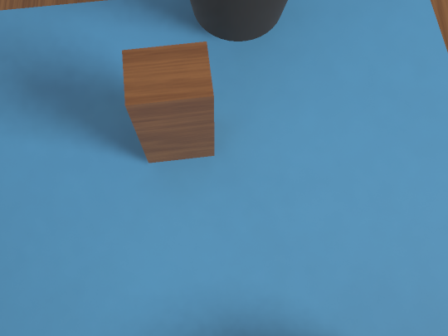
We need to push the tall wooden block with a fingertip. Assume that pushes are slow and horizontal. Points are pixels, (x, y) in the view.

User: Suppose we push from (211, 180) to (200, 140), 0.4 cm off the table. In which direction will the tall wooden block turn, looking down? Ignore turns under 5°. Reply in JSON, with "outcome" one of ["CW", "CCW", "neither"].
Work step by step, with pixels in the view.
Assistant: In the view, it goes mostly up.
The center of mass is at (174, 109). Projected to the push's height, it's at (178, 134).
The push's line passes right of the center of mass.
Pushing up, right of the center of mass, turns it counterclockwise.
Answer: {"outcome": "CCW"}
